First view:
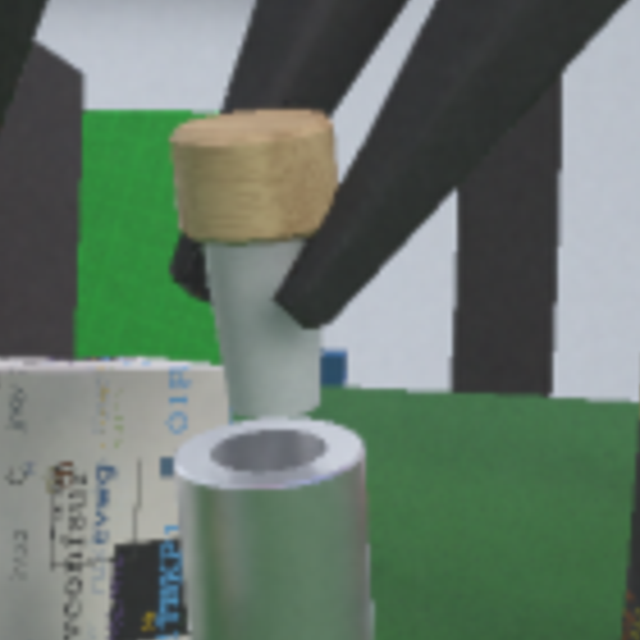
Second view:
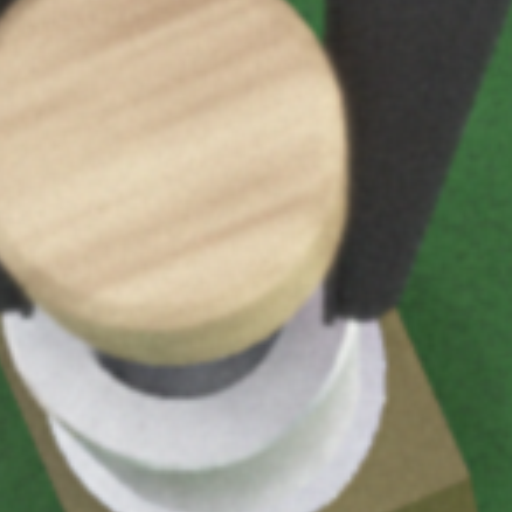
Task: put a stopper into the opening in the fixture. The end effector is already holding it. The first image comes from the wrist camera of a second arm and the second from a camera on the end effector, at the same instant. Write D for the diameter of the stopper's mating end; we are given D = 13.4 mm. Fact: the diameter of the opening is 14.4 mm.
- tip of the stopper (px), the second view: x=201, y=273

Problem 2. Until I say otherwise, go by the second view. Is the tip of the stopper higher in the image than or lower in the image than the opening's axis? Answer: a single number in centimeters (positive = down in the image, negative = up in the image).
0.00
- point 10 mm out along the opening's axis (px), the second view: x=165, y=260
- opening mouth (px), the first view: x=268, y=450
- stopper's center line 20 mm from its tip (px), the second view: x=174, y=199
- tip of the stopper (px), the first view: x=275, y=403
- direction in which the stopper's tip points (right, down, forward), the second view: [-0.02, 0.04, 1.00]
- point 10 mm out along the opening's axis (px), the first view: x=262, y=371
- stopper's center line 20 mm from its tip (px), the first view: x=261, y=239
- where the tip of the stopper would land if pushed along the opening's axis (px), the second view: x=208, y=292
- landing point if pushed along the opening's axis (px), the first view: x=278, y=453
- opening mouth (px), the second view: x=179, y=292
